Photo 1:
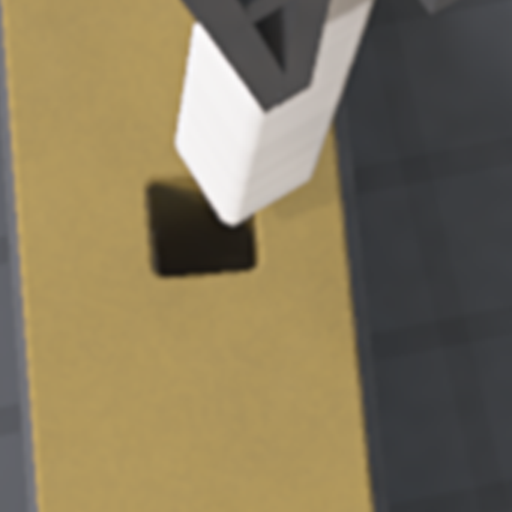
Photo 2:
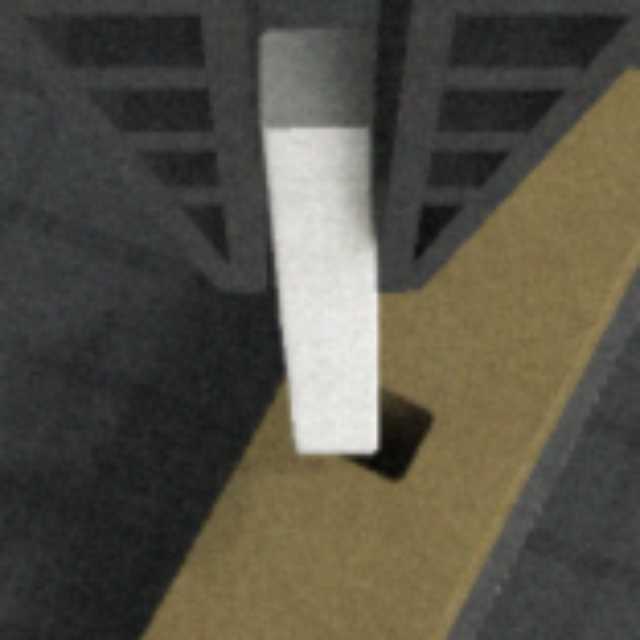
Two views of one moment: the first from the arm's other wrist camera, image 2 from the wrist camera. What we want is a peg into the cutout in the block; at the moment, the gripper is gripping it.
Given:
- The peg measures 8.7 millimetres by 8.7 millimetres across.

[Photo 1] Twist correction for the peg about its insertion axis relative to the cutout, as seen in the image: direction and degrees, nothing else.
clockwise 28°
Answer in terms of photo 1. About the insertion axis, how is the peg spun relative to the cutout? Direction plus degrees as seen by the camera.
CCW 28°
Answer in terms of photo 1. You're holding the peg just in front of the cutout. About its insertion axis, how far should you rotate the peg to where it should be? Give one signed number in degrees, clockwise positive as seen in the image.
+28°
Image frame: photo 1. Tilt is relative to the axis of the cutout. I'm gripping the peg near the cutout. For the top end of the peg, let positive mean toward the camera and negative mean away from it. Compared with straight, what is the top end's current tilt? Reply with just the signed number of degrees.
4
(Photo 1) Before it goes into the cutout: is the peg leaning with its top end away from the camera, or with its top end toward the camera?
toward
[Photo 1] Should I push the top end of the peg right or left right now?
Left
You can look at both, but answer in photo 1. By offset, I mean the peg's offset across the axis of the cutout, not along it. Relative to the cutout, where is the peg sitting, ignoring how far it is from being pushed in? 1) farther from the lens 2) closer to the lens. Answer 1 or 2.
1
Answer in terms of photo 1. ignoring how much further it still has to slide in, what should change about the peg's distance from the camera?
make it closer
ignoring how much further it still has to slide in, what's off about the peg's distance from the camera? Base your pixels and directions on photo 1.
it's too far
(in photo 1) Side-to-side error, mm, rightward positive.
4 mm
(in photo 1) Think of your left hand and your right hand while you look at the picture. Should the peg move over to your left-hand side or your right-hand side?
It should move over to the left-hand side.
